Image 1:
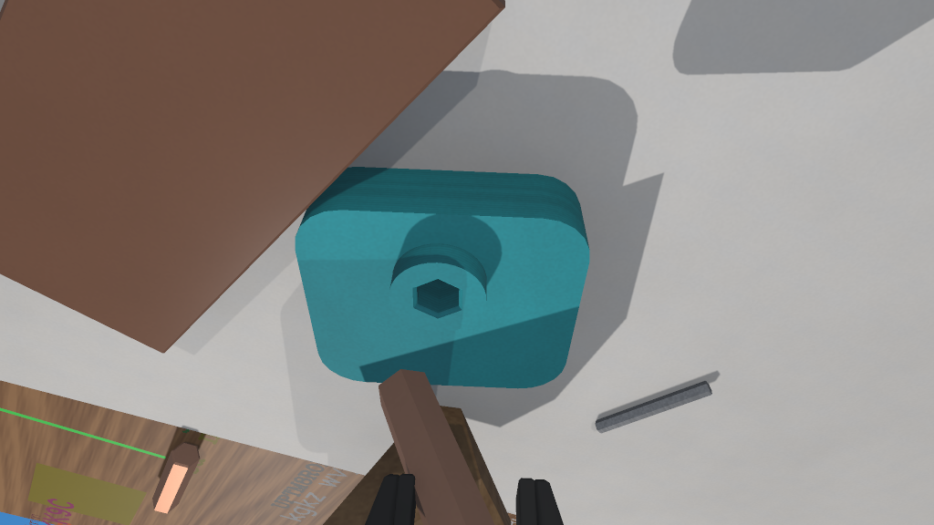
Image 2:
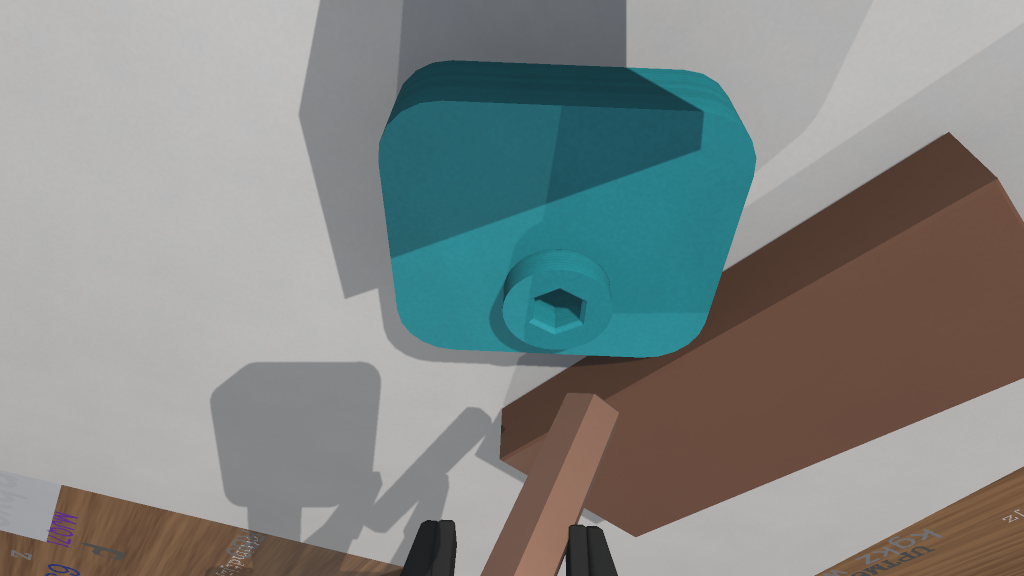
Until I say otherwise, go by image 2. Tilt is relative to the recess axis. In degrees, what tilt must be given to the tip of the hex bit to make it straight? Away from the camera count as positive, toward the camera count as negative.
+4°

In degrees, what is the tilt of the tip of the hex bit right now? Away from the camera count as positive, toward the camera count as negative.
-4°

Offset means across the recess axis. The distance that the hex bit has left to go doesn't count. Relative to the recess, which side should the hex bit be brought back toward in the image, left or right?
Left

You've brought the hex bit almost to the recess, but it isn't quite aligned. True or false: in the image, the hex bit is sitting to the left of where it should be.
False

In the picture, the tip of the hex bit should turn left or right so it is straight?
left

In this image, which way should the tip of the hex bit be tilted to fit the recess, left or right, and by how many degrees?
Left, 24 degrees

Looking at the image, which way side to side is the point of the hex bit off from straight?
Right
